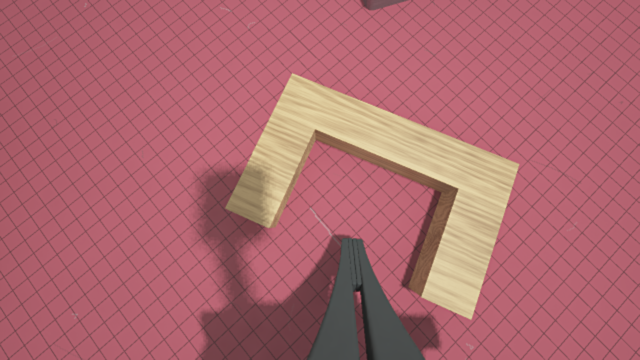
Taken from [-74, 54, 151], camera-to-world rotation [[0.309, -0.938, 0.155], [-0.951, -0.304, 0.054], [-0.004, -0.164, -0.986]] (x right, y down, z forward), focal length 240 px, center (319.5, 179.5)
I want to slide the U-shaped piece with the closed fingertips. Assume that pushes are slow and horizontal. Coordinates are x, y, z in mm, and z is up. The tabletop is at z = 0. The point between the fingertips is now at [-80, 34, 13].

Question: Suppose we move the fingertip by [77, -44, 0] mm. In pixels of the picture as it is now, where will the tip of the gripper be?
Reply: [458, 139]

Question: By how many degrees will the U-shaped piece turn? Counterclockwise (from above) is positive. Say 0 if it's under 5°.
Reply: 19

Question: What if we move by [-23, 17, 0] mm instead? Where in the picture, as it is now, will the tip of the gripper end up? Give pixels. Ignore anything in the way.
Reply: [309, 273]
